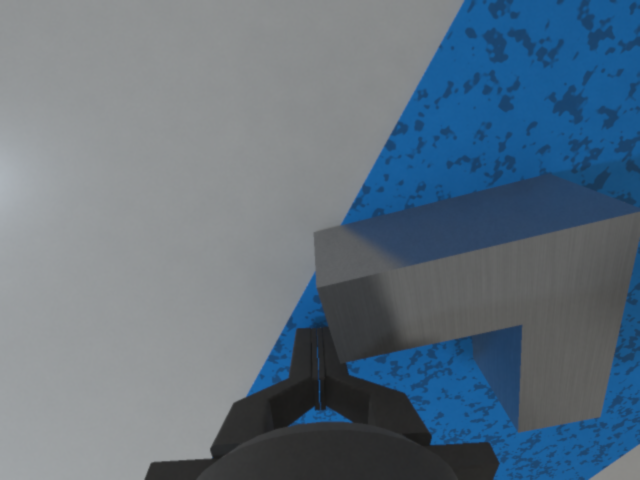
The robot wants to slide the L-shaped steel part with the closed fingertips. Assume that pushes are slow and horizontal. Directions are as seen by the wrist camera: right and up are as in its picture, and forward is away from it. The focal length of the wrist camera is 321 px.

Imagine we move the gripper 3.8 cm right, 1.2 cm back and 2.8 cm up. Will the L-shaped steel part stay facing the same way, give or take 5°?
No.
